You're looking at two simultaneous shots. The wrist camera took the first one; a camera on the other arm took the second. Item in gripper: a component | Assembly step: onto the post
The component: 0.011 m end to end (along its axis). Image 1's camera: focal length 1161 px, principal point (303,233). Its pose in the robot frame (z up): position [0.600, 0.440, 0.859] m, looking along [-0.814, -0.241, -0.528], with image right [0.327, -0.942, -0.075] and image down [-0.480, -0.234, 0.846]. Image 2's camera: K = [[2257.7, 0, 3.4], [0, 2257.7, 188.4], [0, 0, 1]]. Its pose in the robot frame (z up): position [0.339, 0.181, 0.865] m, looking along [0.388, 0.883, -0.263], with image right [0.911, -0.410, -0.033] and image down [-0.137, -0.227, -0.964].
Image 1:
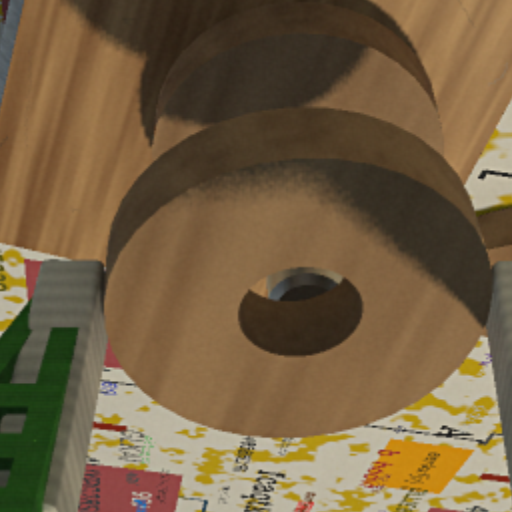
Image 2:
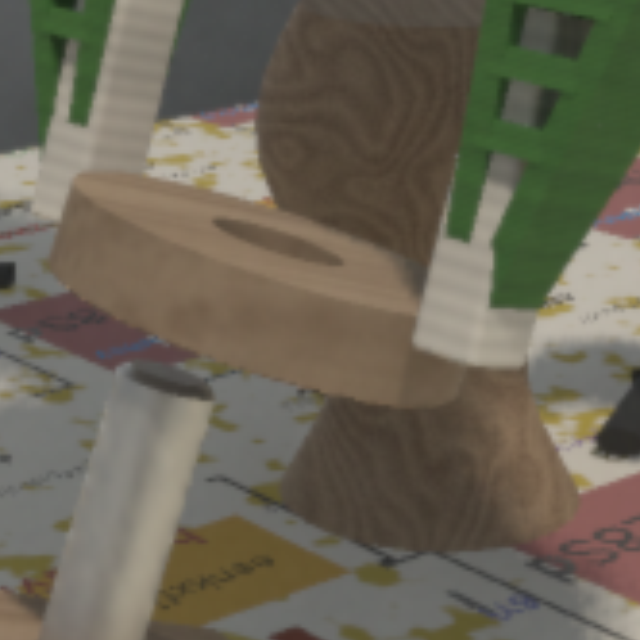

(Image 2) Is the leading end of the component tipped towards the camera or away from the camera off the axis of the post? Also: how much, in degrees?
Away, 3°
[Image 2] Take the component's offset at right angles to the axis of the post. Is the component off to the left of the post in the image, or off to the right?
It's off to the right.
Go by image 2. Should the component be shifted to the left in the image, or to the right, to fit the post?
It should be shifted to the left.
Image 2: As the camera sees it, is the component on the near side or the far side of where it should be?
the far side
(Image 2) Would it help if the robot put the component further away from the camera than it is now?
No
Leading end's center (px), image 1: (294,258)
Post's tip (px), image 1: (307,308)
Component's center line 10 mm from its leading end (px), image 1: (300,310)
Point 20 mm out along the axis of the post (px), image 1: (313,409)
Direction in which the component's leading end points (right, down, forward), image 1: [-0.09, -0.66, 0.75]
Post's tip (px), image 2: (169,372)
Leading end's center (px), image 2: (250,325)
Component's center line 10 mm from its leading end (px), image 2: (276,246)
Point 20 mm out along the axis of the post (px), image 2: (218,205)
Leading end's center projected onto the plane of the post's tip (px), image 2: (236,372)
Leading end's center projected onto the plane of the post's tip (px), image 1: (292,230)
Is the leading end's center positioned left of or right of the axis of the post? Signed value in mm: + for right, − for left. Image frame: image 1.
-2
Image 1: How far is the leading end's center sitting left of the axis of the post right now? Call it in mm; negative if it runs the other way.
2
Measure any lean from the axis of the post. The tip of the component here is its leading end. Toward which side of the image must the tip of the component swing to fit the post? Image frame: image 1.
Right
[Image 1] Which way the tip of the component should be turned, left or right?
It should be turned to the right.
